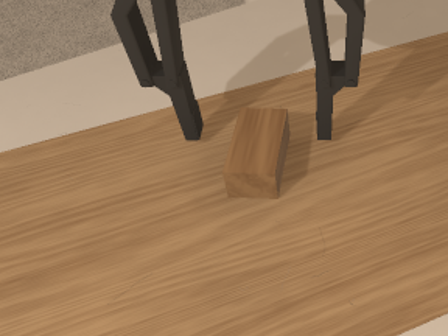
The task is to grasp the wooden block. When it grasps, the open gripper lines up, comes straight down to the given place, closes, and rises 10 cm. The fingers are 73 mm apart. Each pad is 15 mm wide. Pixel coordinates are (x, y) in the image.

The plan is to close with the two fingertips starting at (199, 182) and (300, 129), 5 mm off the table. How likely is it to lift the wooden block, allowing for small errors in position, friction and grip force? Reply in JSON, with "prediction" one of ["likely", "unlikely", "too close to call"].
{"prediction": "likely"}
